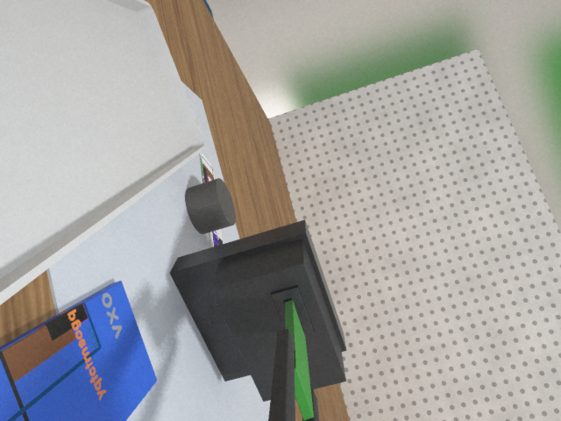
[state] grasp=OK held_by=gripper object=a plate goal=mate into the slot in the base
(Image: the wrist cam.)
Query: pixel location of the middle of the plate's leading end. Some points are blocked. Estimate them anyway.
(295, 319)
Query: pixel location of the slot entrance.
(293, 316)
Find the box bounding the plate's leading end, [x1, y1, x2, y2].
[285, 299, 305, 338]
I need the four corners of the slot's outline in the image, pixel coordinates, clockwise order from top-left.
(283, 300), (291, 298), (303, 331), (296, 333)
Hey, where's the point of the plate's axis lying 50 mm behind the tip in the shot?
(299, 381)
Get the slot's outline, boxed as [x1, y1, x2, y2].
[283, 298, 303, 333]
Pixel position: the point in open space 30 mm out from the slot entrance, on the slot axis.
(293, 361)
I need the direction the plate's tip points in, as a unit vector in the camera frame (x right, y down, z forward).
[-0.02, -0.18, 0.98]
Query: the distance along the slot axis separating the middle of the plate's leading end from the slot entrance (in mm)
2.2 mm
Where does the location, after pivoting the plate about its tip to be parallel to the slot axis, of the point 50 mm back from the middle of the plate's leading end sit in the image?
(296, 405)
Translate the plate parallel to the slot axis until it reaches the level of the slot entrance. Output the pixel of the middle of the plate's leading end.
(295, 316)
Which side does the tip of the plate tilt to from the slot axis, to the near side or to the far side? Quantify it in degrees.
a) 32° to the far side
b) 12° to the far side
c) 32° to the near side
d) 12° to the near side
b
